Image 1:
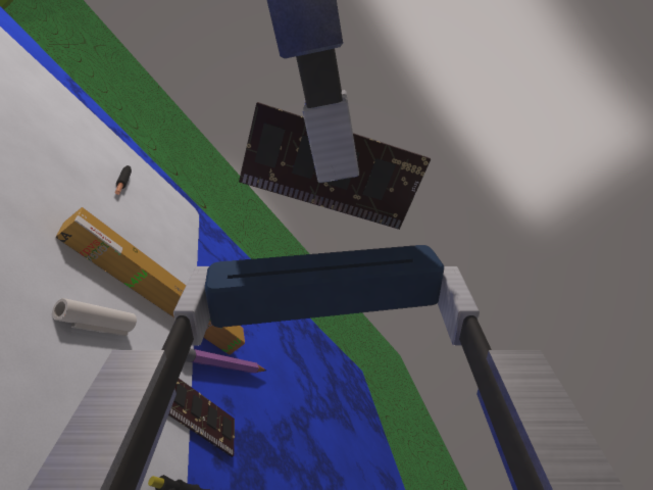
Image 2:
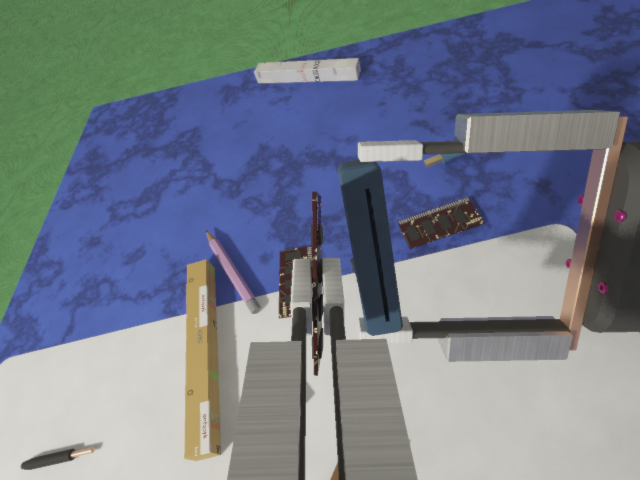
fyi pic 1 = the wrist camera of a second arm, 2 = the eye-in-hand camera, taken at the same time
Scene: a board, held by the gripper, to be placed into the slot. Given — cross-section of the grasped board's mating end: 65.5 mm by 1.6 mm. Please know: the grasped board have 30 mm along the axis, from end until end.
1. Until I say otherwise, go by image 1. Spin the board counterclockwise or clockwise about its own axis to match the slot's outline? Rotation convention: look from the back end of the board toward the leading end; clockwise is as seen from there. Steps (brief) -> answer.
Across its leading end, its midline runs from [241, 182] to [396, 228]
Matched to the slot, that would run from [240, 188] to [393, 222]
So it's rolled about 10° clockwise
Final answer: counterclockwise

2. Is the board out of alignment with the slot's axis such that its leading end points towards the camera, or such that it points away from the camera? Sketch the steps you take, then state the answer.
Leading end at [321, 205]
10 mm back along its center line: [329, 182]
If it were straight, that would be at [321, 182]
The difference has a component of 0.4 px away from the camera
At about 1.02 px/mm, that's 0.4 / 1.02 = 0.4 mm
Its back end leans asin(0.4 / 10) = 2° that way, so its leading end points towards the camera
Final answer: towards

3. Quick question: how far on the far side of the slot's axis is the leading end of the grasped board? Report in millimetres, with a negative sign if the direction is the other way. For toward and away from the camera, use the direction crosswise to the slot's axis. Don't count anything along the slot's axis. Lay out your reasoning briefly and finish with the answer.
Image 1: leading end at [321, 205], slot at [323, 268]
Image 2: leading end at [320, 273], slot at [378, 259]
Let g be the gap along the axis, d the offset away from image 1's camera, and s the offset to the right in image 1
s ≈ -0.7 mm
In image 1 it looks 24.4 mm out along the axis: 0.83 g + 0.56 d = 24.4
In image 2 it looks -25.4 mm across the axis (right is positive): -0.96 d + 0.29 s = -25.4
Solving: g = 11.7 mm, d = 26.2 mm
Final answer: 26.2

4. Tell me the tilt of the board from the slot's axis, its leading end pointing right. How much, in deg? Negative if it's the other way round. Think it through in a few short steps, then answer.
Leading end at [321, 205]
10 mm back along its center line: [329, 182]
If it were straight, that would be at [321, 182]
The difference has a component of 8.0 px right
At about 2.64 px/mm, that's 8.0 / 2.64 = 3.0 mm
Its back end leans asin(3.0 / 10) = 17° that way, so its leading end points left
Final answer: -17

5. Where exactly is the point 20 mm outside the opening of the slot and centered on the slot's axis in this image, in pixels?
[323, 217]

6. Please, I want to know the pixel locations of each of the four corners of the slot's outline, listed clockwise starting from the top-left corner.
[229, 275], [411, 259], [413, 262], [229, 278]

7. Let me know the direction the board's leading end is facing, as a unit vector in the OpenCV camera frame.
[-0.30, 0.84, 0.46]

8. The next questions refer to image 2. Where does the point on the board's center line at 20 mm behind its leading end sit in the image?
[316, 280]

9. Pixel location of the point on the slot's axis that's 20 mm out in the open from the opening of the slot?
[384, 278]

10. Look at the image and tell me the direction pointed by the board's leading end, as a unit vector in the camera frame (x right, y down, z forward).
[0.06, -0.05, 1.00]

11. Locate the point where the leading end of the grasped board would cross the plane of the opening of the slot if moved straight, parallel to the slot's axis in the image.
[320, 262]

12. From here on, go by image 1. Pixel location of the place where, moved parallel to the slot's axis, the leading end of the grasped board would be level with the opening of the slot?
[321, 231]
